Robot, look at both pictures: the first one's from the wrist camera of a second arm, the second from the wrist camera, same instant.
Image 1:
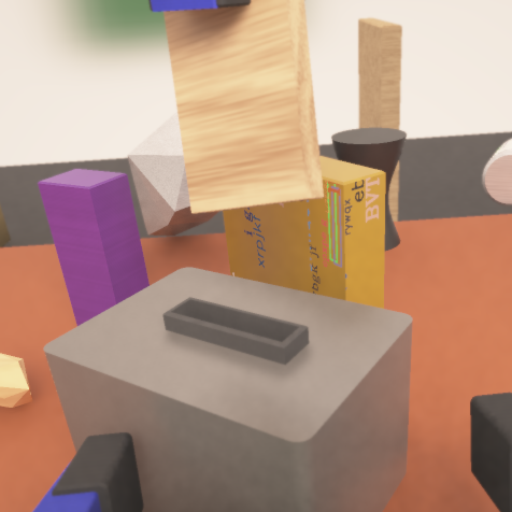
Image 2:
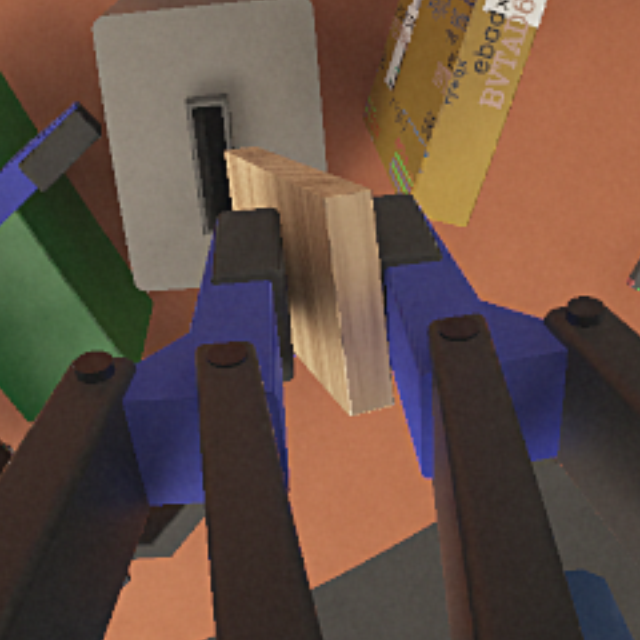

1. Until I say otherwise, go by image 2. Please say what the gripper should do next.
Swing the gripped tile's rear end 12° left and 15° farther from the camera, pivoting on its tip. Shift the gripped tile 8.8 mm left and 1.7 mm closer to the camera. Then guide it straight in.
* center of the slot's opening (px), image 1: (232, 319)
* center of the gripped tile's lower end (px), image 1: (254, 206)
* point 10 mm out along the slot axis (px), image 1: (227, 279)
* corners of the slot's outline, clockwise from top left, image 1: (170, 311), (190, 299), (299, 326), (282, 342)
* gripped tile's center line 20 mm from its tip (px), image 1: (243, 111)
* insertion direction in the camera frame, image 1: [0.06, 0.87, 0.49]
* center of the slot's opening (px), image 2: (214, 169)
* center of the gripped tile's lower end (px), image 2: (249, 220)
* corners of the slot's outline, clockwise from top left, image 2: (191, 107), (221, 104), (237, 228), (207, 230)
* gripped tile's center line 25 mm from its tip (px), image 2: (279, 244)
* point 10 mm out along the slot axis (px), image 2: (212, 184)
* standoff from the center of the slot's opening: 24.8 mm
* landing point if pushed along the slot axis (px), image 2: (250, 178)
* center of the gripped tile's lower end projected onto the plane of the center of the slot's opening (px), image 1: (264, 306)
